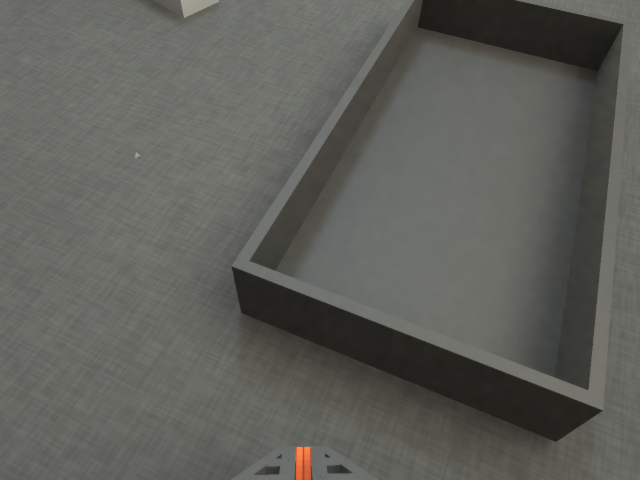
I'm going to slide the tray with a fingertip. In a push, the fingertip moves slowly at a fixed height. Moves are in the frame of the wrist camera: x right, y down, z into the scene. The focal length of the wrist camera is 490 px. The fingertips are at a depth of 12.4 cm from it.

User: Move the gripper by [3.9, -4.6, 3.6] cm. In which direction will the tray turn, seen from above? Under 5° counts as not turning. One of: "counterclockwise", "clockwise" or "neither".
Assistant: neither
